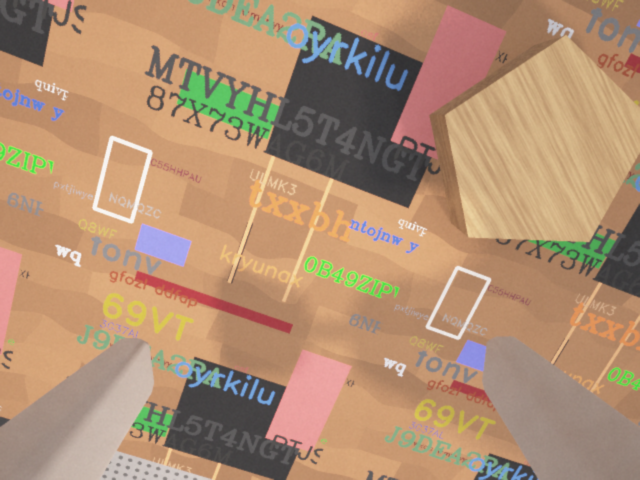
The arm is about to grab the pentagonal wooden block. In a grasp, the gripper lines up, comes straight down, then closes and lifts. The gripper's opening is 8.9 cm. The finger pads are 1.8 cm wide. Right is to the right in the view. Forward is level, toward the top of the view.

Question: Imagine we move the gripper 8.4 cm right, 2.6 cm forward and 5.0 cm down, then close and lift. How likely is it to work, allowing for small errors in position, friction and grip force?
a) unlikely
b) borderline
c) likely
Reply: a
